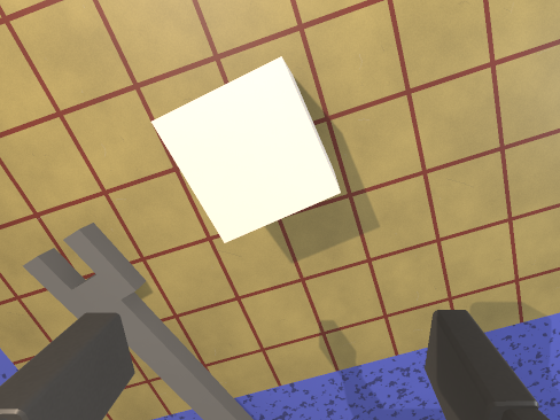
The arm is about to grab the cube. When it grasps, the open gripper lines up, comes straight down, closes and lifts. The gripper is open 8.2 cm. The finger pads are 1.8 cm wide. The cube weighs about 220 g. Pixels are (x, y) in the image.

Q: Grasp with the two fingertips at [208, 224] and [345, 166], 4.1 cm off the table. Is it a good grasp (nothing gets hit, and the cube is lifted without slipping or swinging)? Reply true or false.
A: true
